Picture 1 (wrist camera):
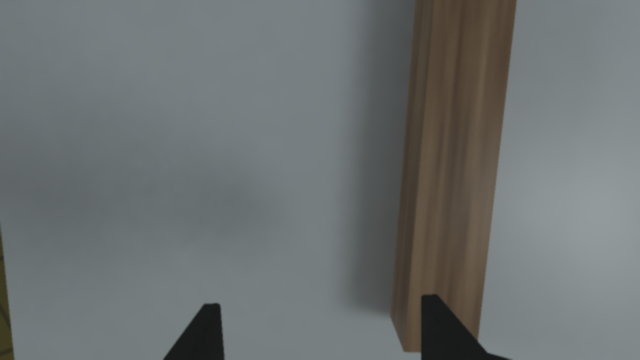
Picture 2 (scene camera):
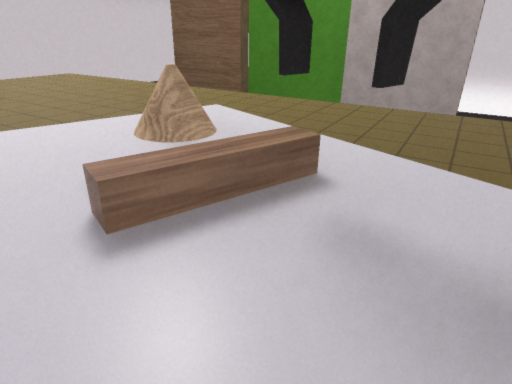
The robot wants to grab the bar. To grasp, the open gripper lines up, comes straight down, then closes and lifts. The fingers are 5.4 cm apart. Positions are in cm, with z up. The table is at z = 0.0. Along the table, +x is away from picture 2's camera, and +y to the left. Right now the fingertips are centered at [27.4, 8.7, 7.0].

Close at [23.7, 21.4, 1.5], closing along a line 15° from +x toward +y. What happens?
A finger catches its edge, and pushes it aside.
